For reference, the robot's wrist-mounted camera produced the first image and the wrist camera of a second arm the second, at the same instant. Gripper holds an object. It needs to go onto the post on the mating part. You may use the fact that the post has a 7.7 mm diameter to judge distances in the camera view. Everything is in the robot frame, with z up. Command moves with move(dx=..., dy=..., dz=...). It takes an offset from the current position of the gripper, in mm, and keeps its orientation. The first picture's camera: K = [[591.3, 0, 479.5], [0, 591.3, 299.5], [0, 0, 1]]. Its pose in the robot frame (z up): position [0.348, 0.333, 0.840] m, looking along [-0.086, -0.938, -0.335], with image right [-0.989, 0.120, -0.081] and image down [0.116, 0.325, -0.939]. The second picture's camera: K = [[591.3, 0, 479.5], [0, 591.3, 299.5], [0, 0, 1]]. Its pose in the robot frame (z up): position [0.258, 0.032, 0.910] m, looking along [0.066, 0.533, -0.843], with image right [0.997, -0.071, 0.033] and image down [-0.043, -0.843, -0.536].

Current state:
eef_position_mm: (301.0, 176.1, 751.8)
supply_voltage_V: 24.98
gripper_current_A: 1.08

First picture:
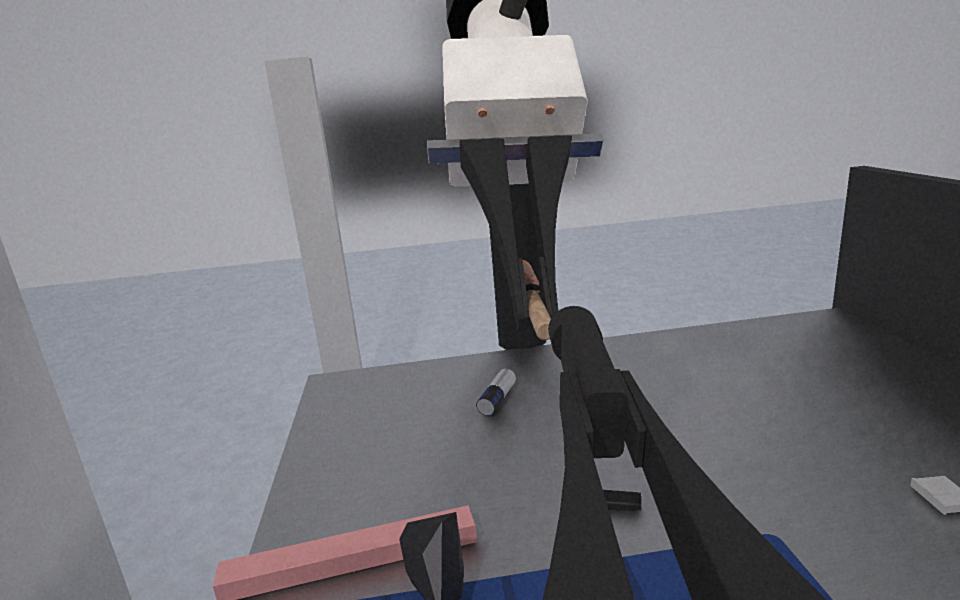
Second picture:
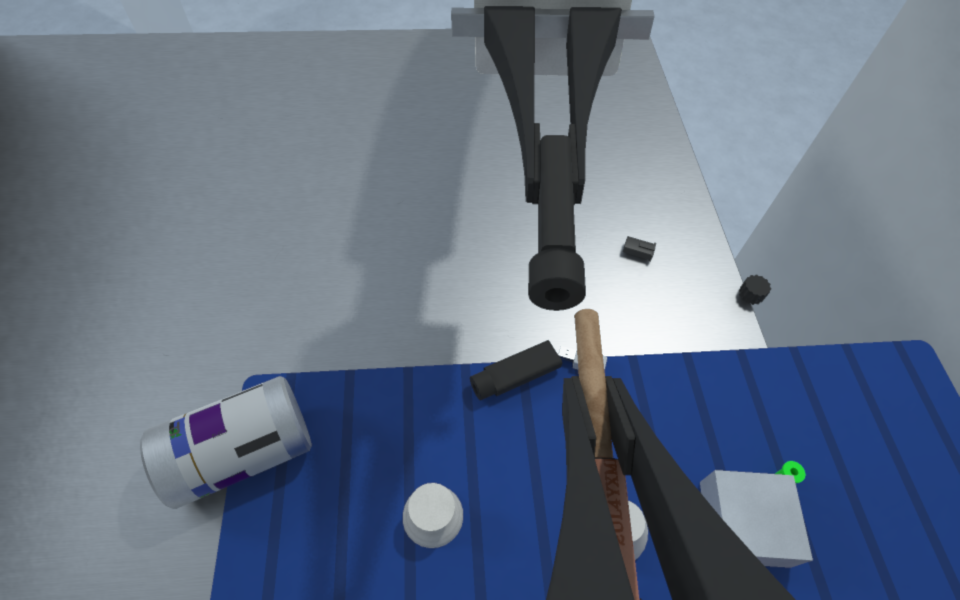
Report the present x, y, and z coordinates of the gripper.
(301.0, 176.1, 751.8)
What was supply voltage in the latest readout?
24.98 V
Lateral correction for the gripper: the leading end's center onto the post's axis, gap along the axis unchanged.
move(dx=9.3, dy=-0.6, dz=-2.3)
